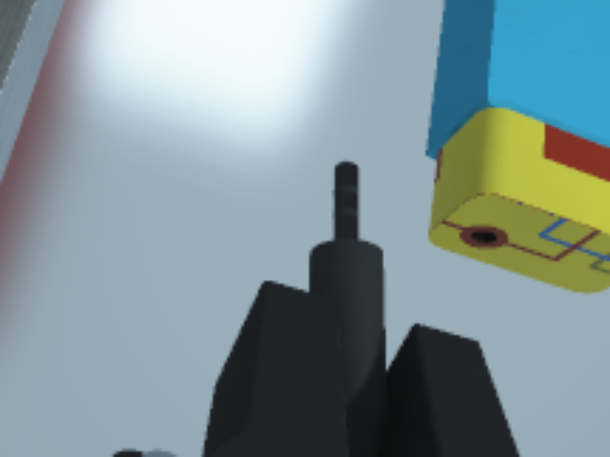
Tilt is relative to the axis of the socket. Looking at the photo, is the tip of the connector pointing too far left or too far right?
It's pointing too far left.
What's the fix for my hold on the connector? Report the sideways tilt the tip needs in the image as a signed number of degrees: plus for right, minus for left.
8°
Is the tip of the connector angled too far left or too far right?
Too far left
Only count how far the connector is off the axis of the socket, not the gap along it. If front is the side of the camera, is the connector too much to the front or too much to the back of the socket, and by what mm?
Too much to the front, 19.8 mm.
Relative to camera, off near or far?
Near
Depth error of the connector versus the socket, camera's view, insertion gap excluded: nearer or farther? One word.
nearer
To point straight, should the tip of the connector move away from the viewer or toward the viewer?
away
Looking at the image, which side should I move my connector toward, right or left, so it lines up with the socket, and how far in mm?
Right, 22.1 mm
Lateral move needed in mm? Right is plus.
22.1 mm
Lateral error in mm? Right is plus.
-22.1 mm
